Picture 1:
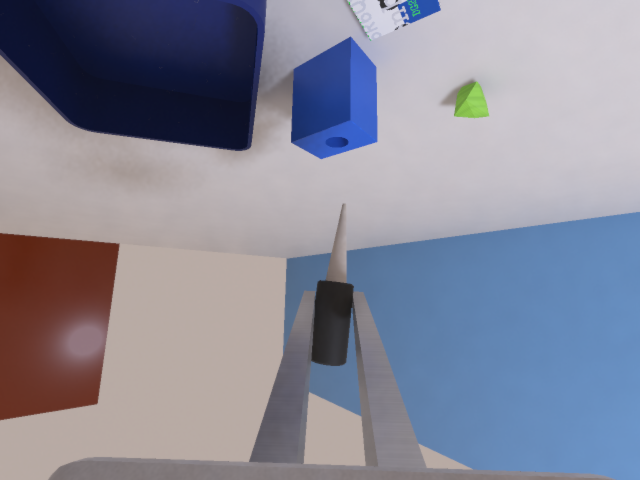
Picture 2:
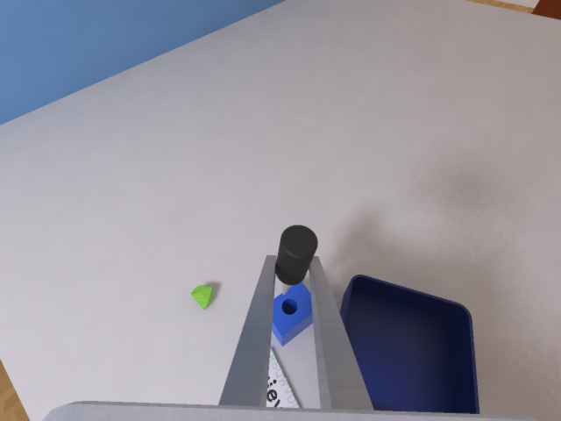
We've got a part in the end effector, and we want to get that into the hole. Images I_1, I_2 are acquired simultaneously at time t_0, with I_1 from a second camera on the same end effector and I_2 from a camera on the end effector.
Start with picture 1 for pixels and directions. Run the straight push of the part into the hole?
No. Tilt the part's tail end 6° to the right, pivoting on its tip. Shift the part 4.6 mm to the left and 1.0 mm away from the viewer. Then push it straight in.
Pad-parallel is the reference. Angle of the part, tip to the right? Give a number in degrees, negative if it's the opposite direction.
6
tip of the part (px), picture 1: (344, 203)
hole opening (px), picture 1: (336, 142)
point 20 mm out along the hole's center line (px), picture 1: (336, 174)
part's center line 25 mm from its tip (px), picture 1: (339, 247)
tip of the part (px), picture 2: (284, 293)
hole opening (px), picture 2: (289, 306)
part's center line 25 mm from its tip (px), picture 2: (287, 281)
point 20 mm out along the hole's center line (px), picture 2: (289, 299)
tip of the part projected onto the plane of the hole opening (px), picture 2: (284, 307)
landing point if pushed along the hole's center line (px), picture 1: (344, 141)
